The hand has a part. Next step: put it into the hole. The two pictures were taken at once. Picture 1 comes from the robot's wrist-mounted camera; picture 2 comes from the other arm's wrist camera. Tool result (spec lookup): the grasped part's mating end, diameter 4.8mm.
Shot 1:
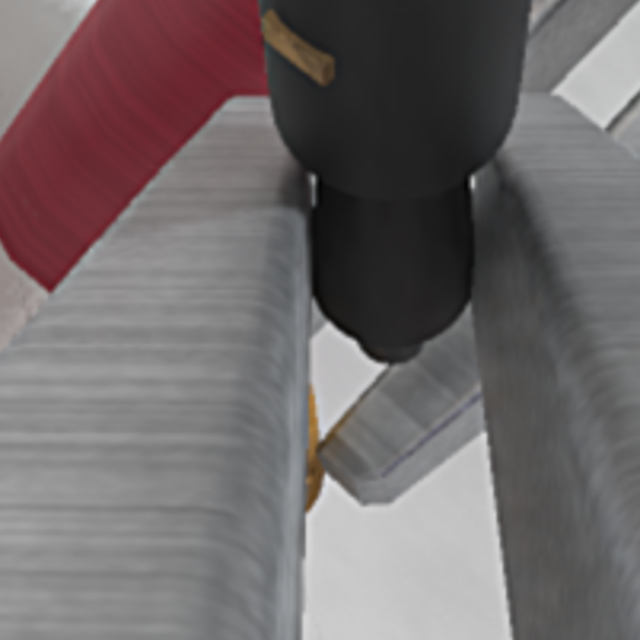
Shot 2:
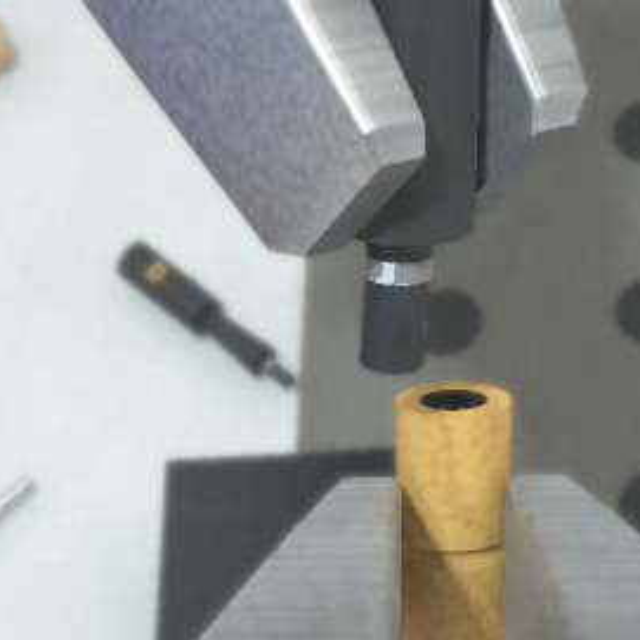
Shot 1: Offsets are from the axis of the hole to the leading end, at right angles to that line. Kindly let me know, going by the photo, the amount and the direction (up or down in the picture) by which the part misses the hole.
Up, 3.2 mm

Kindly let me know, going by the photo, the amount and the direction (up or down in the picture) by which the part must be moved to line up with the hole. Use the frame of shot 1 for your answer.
Down, 3.2 mm

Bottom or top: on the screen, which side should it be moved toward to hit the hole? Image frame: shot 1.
bottom

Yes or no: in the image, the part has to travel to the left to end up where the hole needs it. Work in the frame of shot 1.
Yes

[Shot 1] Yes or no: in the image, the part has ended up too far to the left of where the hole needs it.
No

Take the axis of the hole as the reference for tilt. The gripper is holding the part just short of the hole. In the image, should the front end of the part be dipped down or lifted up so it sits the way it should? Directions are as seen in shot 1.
up

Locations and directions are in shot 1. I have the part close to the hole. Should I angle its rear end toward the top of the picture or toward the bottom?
Bottom

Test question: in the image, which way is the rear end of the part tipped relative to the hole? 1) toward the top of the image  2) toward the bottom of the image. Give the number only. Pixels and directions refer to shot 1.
1
